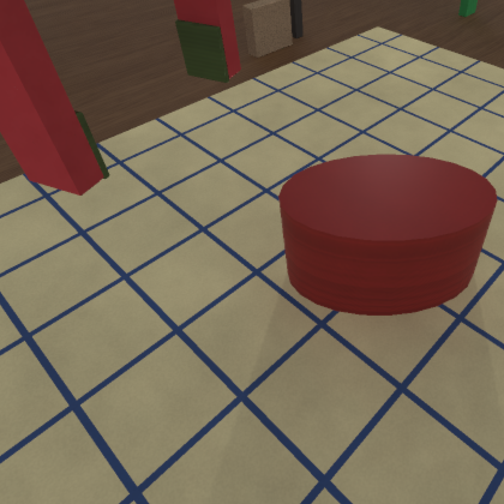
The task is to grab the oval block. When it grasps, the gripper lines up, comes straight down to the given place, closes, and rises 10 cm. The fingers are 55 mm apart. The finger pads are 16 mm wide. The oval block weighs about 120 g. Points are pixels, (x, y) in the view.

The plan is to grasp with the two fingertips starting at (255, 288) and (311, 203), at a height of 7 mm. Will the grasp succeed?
No.
